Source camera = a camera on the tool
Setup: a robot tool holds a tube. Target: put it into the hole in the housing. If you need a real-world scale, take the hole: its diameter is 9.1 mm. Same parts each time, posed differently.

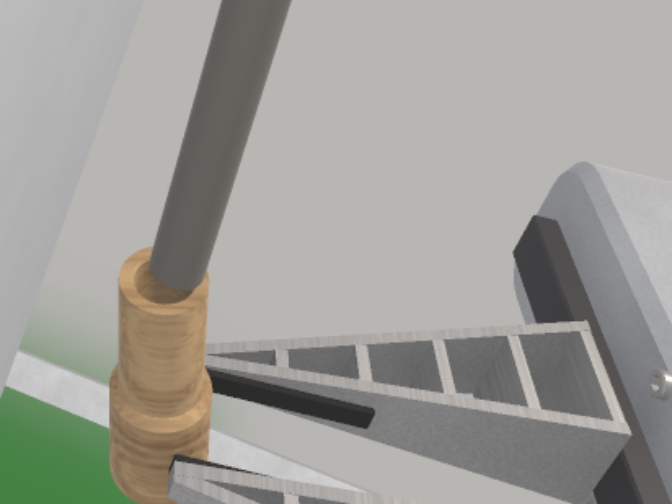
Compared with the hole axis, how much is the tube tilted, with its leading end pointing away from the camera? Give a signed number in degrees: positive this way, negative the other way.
0
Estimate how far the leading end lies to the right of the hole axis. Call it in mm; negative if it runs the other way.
1.9

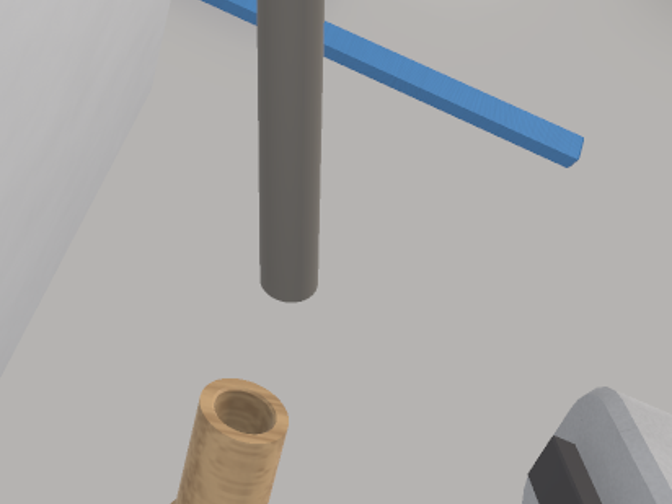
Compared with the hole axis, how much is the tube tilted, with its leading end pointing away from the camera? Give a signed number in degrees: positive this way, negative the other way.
15
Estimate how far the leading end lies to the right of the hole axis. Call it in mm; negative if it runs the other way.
1.8

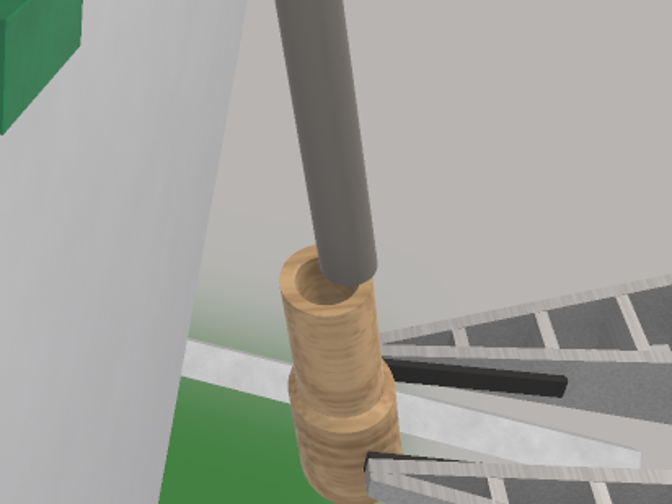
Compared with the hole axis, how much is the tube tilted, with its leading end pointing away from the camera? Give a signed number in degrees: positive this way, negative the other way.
1
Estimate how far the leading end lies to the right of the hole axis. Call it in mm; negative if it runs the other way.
3.6

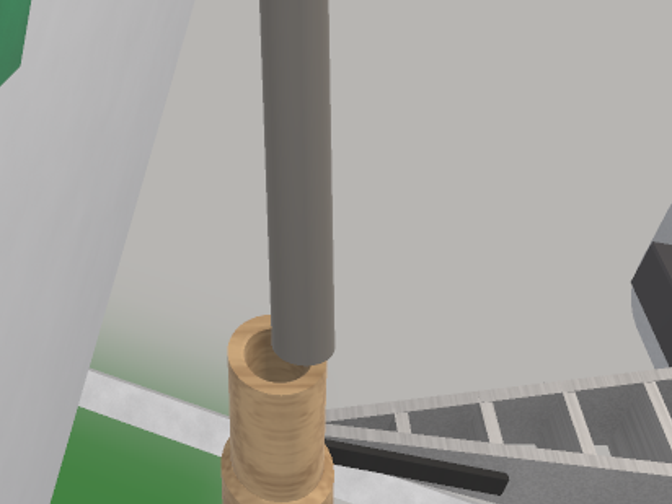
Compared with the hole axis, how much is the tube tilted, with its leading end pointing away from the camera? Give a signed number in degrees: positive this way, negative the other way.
-12
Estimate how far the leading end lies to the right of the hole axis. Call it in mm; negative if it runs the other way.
3.5

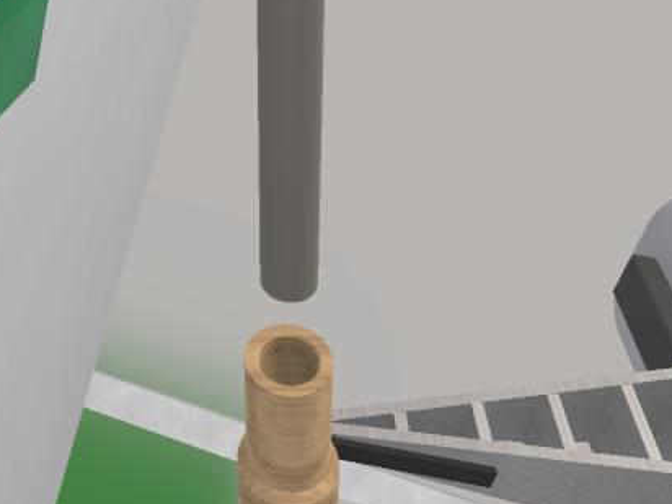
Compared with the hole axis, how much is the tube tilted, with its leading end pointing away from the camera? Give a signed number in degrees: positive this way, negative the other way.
0
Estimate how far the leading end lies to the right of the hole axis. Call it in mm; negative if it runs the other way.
0.0

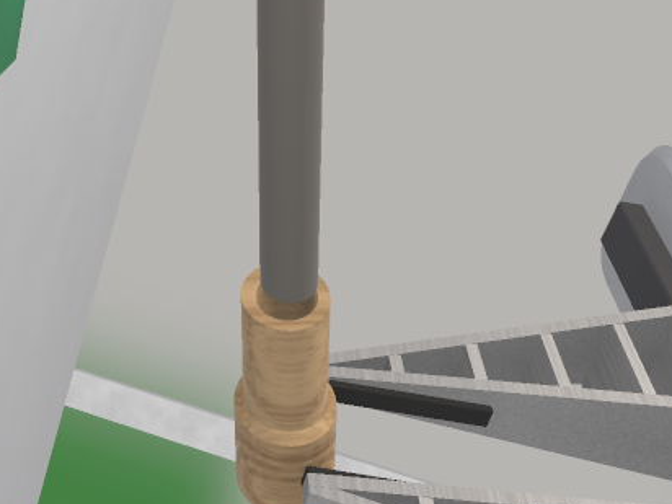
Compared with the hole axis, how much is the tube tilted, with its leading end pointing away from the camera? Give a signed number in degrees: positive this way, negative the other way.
0
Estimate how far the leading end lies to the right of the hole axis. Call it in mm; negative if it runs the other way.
0.5

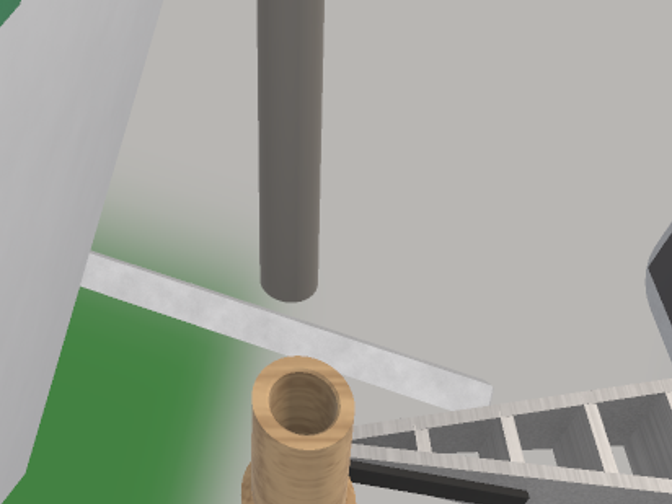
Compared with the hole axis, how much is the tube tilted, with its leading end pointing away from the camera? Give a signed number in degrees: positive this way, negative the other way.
-6
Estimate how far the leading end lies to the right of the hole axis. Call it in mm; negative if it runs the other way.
-2.6
